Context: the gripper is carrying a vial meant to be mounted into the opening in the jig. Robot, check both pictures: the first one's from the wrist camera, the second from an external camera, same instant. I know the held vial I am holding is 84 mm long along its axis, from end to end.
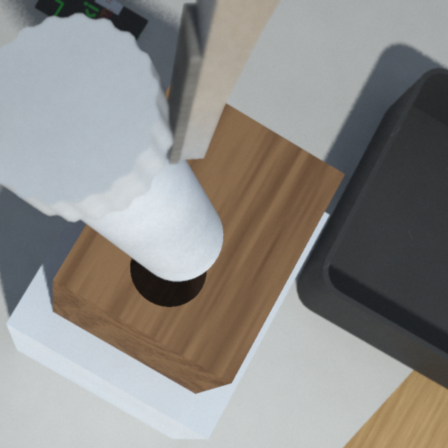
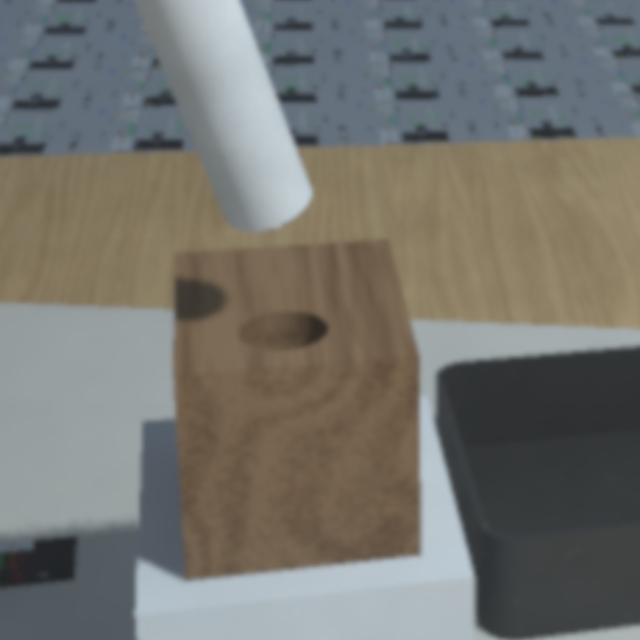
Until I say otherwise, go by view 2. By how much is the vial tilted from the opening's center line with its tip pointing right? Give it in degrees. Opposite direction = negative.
16

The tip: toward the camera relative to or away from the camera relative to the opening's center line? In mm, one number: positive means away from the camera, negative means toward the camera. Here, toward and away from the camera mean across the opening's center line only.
-1

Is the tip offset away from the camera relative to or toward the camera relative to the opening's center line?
Toward

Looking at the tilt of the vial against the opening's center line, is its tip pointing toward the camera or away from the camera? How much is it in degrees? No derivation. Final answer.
13° away

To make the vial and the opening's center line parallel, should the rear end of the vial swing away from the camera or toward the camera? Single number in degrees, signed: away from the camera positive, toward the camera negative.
13
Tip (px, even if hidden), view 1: [179, 237]
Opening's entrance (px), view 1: [168, 268]
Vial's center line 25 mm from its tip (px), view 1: [157, 213]
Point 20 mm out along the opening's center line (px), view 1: [180, 252]
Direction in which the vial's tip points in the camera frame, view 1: [0.22, 0.08, 0.97]
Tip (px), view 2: [269, 206]
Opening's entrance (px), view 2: [283, 330]
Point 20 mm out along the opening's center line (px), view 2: [280, 256]
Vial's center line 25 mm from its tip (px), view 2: [236, 122]
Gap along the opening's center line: 34 mm
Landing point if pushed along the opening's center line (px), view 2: [274, 332]
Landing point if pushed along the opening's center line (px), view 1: [160, 267]
